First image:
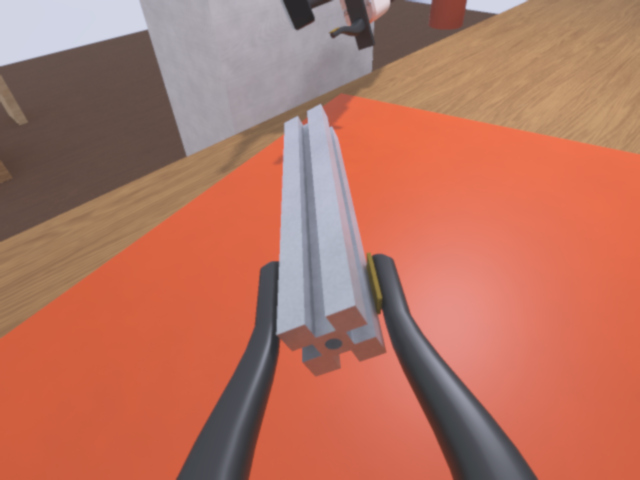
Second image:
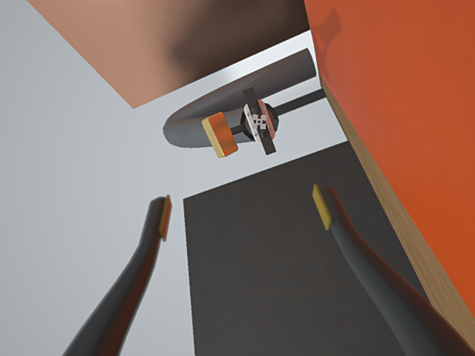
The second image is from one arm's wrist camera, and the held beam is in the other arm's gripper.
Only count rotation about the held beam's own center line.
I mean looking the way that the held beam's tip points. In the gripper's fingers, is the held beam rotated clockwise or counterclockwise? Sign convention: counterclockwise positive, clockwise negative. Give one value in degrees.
24
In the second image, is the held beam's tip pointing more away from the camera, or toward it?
Toward
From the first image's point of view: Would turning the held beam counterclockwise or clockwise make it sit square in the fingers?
Clockwise
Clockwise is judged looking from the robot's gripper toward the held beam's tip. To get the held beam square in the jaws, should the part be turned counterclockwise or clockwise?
Clockwise
